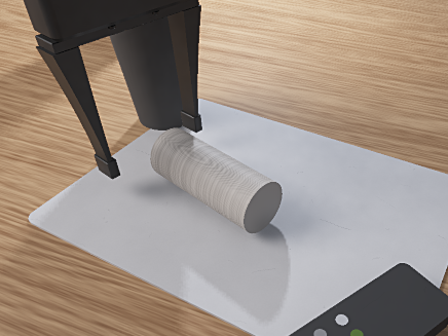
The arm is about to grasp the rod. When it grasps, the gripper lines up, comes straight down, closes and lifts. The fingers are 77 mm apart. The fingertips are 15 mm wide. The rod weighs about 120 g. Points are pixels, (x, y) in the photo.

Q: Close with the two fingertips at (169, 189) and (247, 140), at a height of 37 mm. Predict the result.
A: It slips out of the fingers as they lift.
